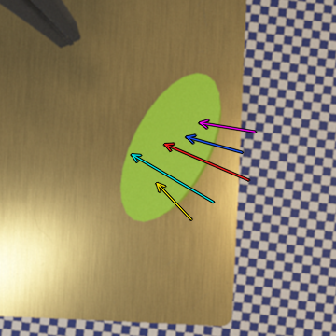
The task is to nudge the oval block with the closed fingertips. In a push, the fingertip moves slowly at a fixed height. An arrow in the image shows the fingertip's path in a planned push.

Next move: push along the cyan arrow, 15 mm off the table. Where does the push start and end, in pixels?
From (213, 202) to (132, 154)

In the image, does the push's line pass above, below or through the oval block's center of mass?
Below it

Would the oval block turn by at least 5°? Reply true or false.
true
